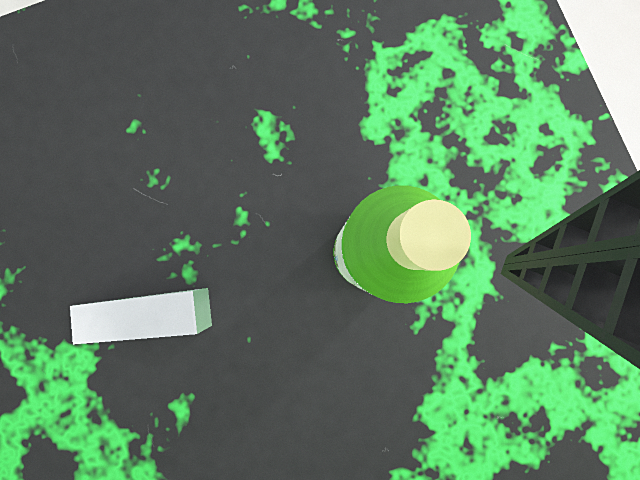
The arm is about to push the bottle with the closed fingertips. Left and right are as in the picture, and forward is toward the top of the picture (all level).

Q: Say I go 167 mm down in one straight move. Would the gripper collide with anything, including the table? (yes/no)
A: yes
